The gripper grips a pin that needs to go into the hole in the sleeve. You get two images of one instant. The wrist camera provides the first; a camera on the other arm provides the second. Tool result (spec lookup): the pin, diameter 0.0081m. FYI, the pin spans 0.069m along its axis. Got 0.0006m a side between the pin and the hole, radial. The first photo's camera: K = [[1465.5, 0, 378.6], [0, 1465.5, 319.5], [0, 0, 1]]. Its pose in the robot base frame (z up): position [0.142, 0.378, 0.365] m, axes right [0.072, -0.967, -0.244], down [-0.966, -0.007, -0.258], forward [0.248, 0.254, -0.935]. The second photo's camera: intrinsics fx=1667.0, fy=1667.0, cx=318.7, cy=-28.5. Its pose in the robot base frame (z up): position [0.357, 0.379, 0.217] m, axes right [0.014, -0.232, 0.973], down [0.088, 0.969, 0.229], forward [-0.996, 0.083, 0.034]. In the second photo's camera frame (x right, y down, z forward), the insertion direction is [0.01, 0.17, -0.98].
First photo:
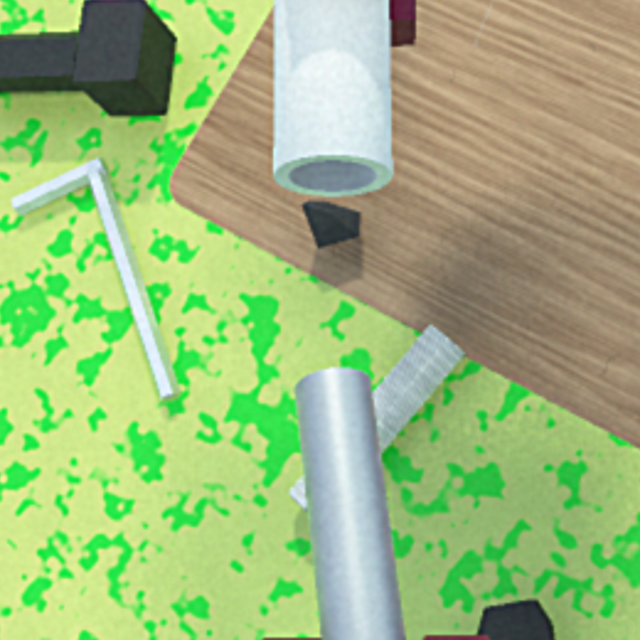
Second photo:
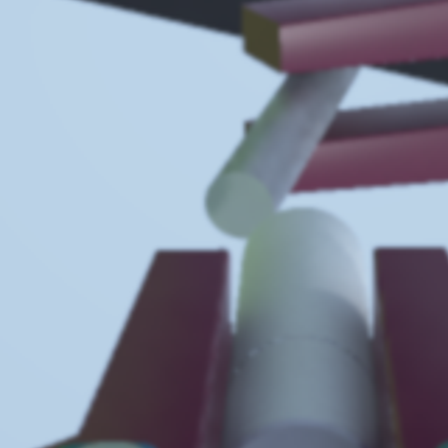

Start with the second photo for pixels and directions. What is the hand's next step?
Swing the pin's rear end 12.5° left and 7.5° to the far side, pivoting on its tip. Shift the pin 7.2 mm right and 1.0 mm to the near side. Then slide it straight in.
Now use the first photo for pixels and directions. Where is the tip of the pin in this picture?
[332, 385]
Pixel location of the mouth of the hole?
[333, 176]
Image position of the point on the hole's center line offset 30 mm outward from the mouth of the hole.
[334, 462]
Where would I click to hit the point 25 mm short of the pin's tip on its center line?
[360, 616]
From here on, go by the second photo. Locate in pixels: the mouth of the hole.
[302, 265]
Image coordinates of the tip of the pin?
[239, 205]
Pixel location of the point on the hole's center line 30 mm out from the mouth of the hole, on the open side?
[303, 177]
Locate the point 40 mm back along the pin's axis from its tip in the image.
[317, 83]
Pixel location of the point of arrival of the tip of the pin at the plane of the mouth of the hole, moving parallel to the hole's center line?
[230, 270]
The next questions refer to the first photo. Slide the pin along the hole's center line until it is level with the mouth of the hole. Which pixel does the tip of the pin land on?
[331, 199]
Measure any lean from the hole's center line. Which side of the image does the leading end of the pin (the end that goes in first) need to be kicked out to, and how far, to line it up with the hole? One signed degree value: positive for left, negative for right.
-5.9°
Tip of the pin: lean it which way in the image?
Right
